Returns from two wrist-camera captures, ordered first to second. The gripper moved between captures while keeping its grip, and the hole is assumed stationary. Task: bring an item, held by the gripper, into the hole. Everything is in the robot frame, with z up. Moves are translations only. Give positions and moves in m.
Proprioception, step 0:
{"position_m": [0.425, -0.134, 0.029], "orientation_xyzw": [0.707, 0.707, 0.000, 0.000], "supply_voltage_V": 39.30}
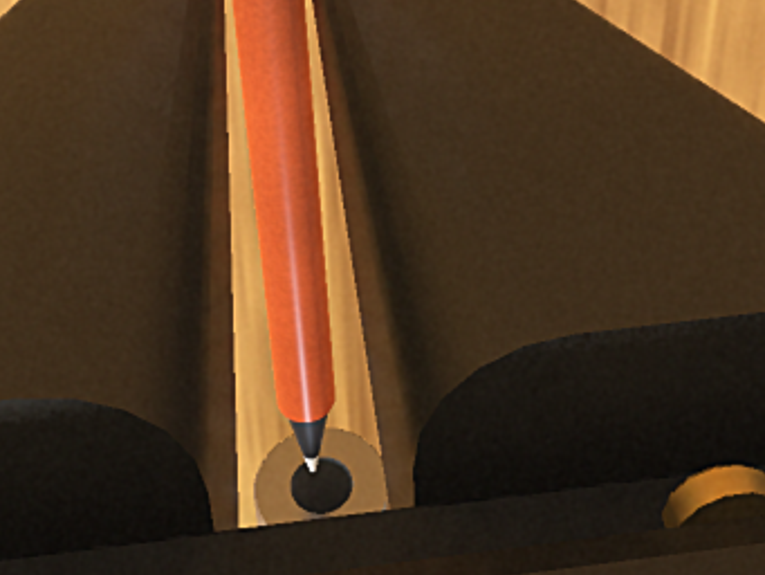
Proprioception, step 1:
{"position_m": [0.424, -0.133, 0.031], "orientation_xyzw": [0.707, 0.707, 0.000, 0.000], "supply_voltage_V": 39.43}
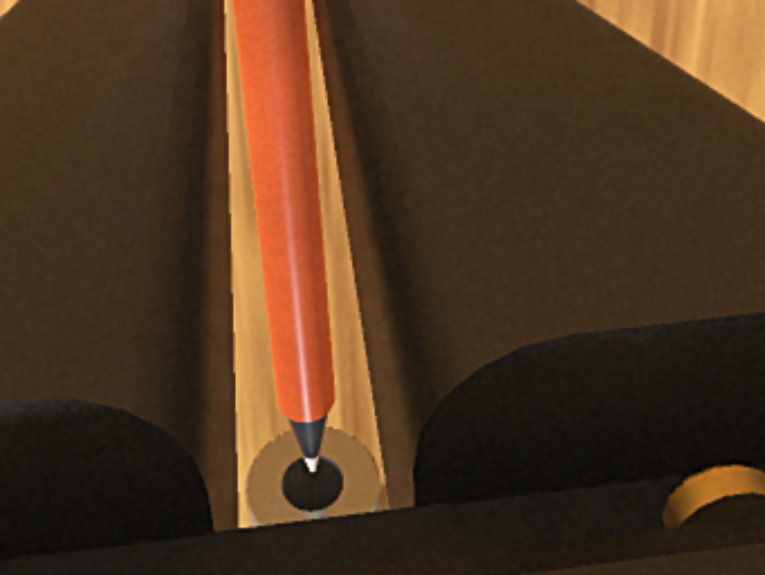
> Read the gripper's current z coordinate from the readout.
0.031

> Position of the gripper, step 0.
[0.425, -0.134, 0.029]
